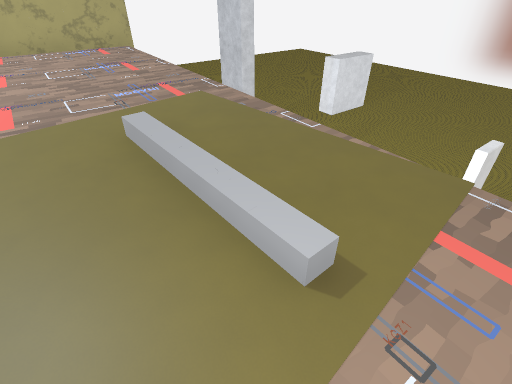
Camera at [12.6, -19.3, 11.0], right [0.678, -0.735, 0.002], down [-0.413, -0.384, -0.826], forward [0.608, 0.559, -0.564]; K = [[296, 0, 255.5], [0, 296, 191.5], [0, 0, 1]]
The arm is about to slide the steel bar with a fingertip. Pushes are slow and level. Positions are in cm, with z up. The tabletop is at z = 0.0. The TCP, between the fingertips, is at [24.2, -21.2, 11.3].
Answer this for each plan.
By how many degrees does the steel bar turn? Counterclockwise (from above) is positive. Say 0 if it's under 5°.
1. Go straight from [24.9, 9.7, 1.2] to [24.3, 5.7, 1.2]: 0
